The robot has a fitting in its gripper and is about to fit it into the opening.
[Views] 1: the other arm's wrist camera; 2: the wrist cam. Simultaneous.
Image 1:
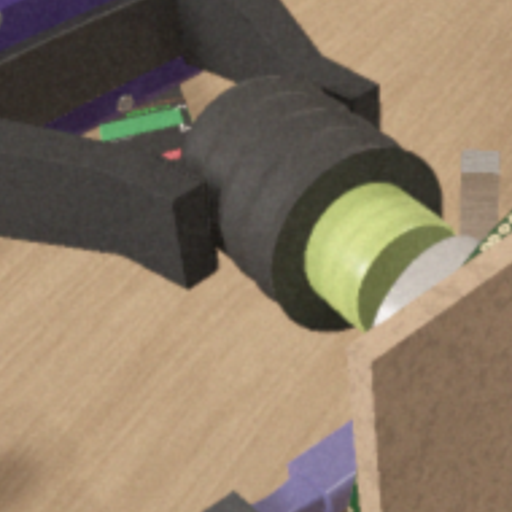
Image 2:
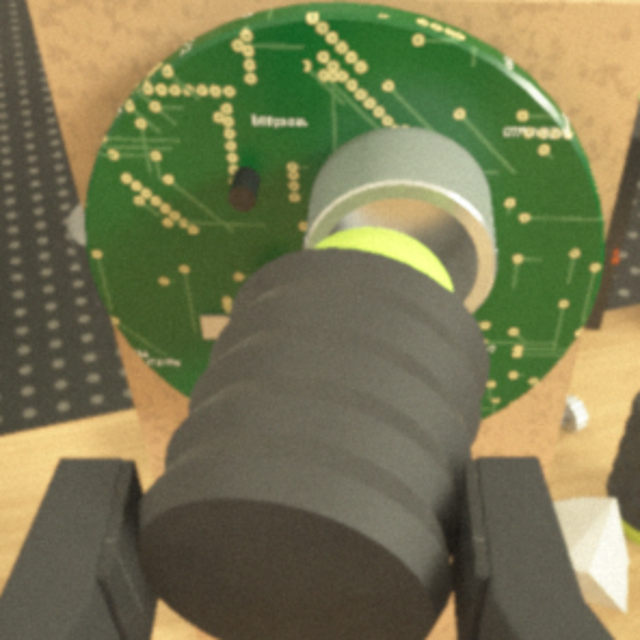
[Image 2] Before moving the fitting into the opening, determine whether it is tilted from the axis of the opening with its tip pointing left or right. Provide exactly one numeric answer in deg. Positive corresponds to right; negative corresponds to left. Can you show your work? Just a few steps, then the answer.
Tip at [377, 290]
50 mm back along its center line: [298, 546]
If it were straight, that would be at [366, 546]
The difference has a component of 69.2 px left
At about 8.21 px/mm, that's 69.2 / 8.21 = 8.4 mm
Its tail end leans asin(8.4 / 50) = 10° that way, so its tip points right
=> 10

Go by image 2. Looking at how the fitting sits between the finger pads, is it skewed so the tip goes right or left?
Right

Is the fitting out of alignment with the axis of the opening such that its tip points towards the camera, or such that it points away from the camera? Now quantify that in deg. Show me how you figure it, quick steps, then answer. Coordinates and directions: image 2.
If it were straight, the fitting would be seen about 38° from end-on
It's seen about 40° from end-on
Its tail end leans 40 - 38 = 2° away from the camera, so its tip points towards the camera
=> Towards, 2°

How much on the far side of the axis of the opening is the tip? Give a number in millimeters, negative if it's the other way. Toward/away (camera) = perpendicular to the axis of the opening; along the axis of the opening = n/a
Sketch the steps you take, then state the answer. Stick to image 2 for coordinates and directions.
Image 2: tip at [377, 290], opening at [399, 268]
Image 1: tip at [411, 283], opening at [430, 319]
Let g be the gap along the axis, d the offset away from image 2's camera, and s the offset to the right in image 2
s ≈ -3.4 mm
In image 2 it looks 3.4 mm out along the axis: 0.59 g + 0.81 d + 0.02 s = 3.4
In image 1 it looks 6.3 mm out along the axis: 0.86 g - 0.4 d + 0.33 s = 6.3
Solving: g = 7.9 mm, d = -1.5 mm
=> -1.5

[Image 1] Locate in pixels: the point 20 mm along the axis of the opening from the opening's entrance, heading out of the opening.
[350, 270]

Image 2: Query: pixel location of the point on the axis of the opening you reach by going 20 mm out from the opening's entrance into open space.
[397, 348]

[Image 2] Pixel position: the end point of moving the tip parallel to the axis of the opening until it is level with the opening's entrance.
[378, 260]

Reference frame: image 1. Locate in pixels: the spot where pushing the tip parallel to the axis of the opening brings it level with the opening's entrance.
[444, 303]

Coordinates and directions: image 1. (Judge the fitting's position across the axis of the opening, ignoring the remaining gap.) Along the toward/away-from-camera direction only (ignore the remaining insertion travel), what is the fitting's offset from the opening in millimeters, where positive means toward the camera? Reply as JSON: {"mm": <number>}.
{"mm": -1.0}
